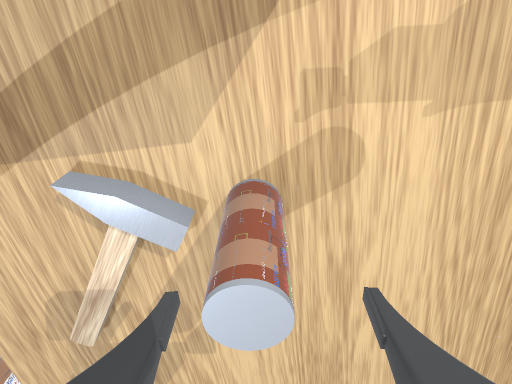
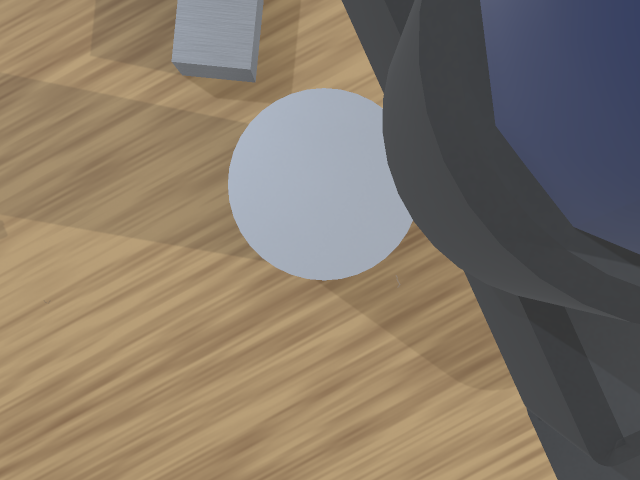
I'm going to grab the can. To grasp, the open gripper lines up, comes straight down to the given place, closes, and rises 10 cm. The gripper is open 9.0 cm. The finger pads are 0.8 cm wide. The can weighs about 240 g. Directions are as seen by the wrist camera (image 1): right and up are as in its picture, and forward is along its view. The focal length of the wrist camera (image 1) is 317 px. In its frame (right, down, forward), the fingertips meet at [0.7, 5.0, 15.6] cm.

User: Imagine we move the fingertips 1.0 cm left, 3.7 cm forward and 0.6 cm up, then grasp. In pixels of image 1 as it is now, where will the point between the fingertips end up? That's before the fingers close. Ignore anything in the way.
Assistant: [251, 264]

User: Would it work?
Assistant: No

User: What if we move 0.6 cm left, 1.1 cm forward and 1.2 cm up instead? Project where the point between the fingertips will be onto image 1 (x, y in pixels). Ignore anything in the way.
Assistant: [258, 265]

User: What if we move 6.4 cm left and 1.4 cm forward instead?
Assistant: [150, 285]

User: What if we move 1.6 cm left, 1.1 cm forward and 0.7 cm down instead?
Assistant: [238, 300]

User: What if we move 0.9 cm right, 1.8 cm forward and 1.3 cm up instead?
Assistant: [285, 260]
